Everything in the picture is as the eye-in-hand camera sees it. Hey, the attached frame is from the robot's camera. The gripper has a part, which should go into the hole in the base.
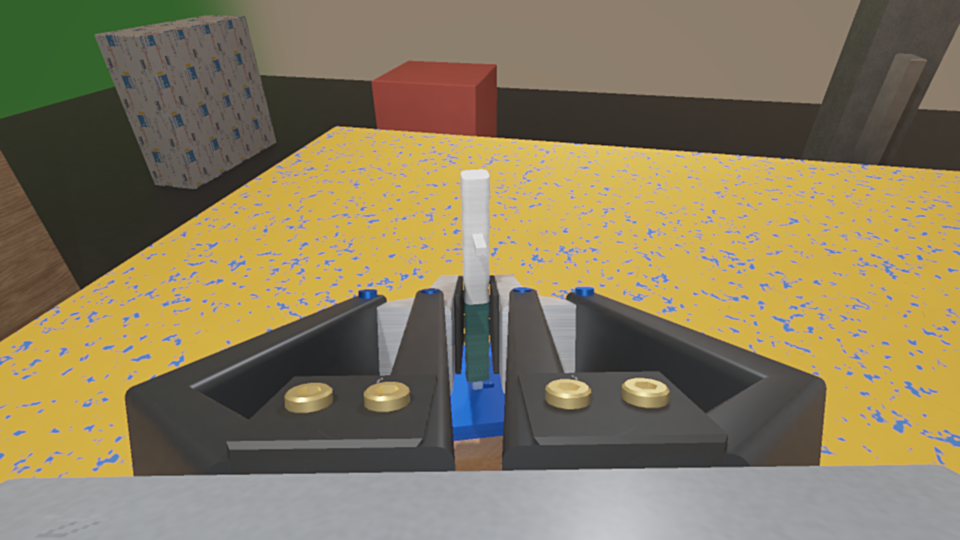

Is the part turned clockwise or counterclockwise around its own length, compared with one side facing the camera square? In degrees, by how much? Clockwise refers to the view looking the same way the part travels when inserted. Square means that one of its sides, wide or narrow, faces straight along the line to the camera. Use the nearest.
Unclear from this view: probably between 5.0° clockwise and 23.0° counterclockwise. I'd look again from closer, or from another side.
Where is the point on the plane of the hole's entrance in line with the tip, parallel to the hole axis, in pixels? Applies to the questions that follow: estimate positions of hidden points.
(477, 387)
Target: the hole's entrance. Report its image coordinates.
(488, 385)
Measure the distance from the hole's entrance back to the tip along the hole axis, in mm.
0.1 mm
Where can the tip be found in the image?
(477, 387)
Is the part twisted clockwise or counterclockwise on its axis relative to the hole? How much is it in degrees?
Can't tell exactly from this view: probably between 22.0° clockwise and 6.0° counterclockwise. I'd look again from closer, or from another side.
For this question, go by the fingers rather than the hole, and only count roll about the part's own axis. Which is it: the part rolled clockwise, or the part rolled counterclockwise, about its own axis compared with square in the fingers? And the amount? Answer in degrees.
Hard to tell from this view: probably between 14.0° clockwise and 14.0° counterclockwise. A closer look or another angle would help.
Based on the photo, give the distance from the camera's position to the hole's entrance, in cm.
19.1 cm
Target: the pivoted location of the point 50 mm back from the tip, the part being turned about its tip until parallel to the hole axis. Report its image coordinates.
(476, 280)
